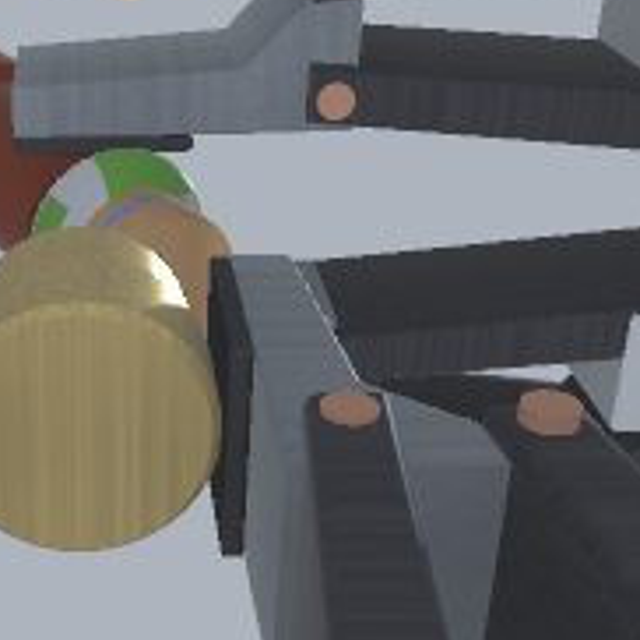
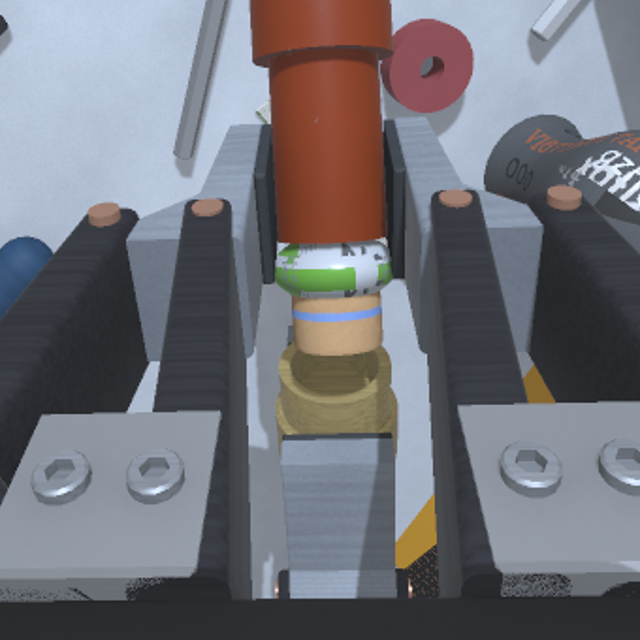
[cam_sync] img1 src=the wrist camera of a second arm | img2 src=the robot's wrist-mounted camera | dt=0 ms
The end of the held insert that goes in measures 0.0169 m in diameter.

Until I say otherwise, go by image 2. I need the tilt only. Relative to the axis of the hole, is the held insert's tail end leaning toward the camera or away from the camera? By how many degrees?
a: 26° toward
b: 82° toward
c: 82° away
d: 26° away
d
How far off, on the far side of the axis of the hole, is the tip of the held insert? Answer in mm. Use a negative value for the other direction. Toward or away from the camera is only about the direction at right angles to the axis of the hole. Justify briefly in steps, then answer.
Image 2: tip at (338, 345), hole at (334, 363)
Image 1: tip at (176, 284), hole at (78, 329)
Let g be the gap along the axis, d the offset away from image 2's camera, and s the offset to the right in image 2
s ≈ 0.9 mm
In image 2 it looks 3.4 mm out along the axis: 0.76 g + 0.65 d = 3.4
In image 1 it looks 11.6 mm across the axis (right is positive): -1.0 d = 11.6
Solving: g = 14.4 mm, d = -11.6 mm
So: -11.6
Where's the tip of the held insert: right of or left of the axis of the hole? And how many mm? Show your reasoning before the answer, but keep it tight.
Tip at (338, 345), hole at (334, 363)
Gap along the axis ≈ 14.3 mm
Pushed straight in, it lands at (340, 402)
Its miss has a component of 4.5 px right
Scale that way ≈ 4.87 px/mm
Offset = 4.5 / 4.87 = 0.9 mm
So: right, 0.9 mm
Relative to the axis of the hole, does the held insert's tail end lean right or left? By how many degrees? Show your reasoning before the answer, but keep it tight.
Tip at (338, 345)
50 mm back along its center line: (324, 82)
If it were straight, that would be at (329, 96)
The difference has a component of 5.0 px left
At about 5.75 px/mm, that's 5.0 / 5.75 = 0.9 mm
Its tail end leans asin(0.9 / 50) = 1° that way, so its tip points right
So: left, 1°
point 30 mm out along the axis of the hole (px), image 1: (78, 230)
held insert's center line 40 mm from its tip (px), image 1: (34, 181)
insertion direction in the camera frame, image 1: [-0.02, 0.46, -0.89]
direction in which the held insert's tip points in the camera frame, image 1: [0.42, 0.43, -0.80]
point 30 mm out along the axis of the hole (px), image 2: (329, 243)
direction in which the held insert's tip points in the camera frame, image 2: [0.06, 1.00, 0.01]
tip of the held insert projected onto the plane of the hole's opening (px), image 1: (185, 336)
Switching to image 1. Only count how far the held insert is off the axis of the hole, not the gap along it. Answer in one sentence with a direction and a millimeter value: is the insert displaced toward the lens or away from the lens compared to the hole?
It is displaced 2.0 mm away from the lens.
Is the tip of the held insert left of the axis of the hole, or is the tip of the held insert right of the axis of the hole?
right
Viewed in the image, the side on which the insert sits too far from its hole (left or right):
Right
